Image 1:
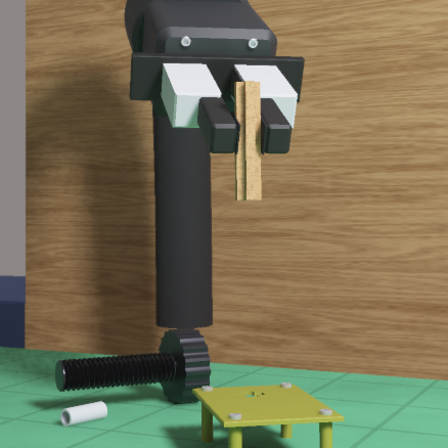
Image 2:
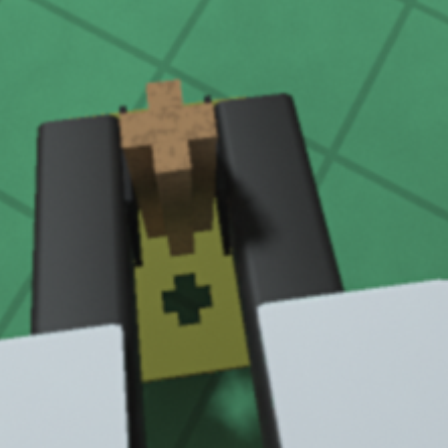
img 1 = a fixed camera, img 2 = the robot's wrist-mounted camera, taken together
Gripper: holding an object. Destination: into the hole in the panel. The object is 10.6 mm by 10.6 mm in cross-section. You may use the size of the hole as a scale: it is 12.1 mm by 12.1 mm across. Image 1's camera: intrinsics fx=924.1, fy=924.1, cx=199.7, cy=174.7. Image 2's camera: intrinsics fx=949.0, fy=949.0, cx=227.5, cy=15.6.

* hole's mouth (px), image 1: (249, 393)
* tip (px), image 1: (248, 200)
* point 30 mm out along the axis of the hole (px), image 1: (249, 323)
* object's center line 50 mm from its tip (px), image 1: (247, 84)
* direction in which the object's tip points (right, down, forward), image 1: [0.01, 1.00, -0.04]
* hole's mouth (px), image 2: (187, 299)
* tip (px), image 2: (179, 222)
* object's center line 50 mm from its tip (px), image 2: (168, 127)
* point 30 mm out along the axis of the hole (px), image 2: (184, 279)
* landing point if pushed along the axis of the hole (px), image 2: (187, 296)
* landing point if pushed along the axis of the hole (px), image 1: (249, 394)

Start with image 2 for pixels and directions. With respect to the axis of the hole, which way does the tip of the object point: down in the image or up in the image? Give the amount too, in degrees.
0°

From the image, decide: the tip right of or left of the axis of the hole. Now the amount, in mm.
right, 0.1 mm

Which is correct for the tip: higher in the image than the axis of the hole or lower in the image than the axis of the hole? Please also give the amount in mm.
higher, 0.6 mm
